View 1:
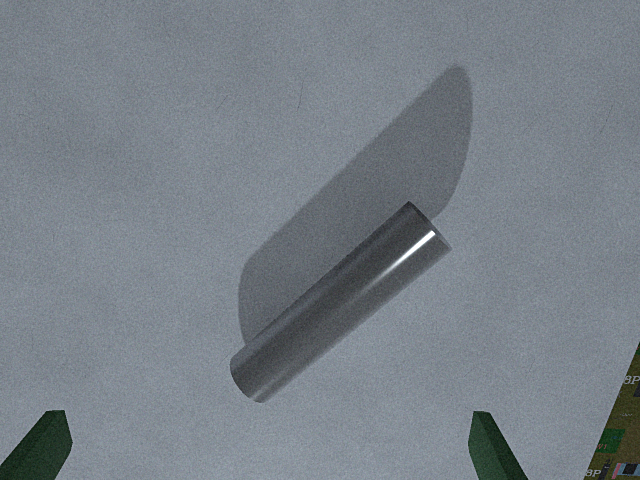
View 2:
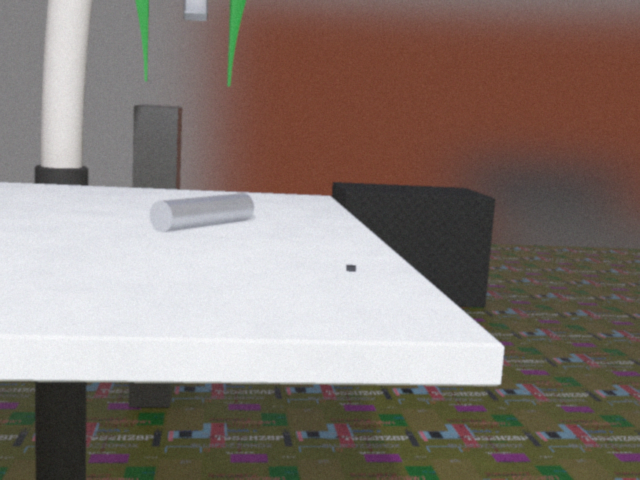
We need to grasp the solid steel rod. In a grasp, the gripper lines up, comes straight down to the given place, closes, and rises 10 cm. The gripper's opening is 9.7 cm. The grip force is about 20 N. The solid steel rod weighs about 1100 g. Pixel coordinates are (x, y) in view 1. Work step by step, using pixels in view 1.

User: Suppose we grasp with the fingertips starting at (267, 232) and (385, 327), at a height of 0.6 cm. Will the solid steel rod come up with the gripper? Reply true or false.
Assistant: Way in: clear.
The fingers overlap it by 3.0 cm from their tips.
Width at the pads: 3.5 cm
Once gripped, the pads press on it head-on.
Weight: about 1100 g
Center of mass: (334, 306), 0.5 cm horizontally from the middle of where it's gripped
The pads can hold that.
Answer: true
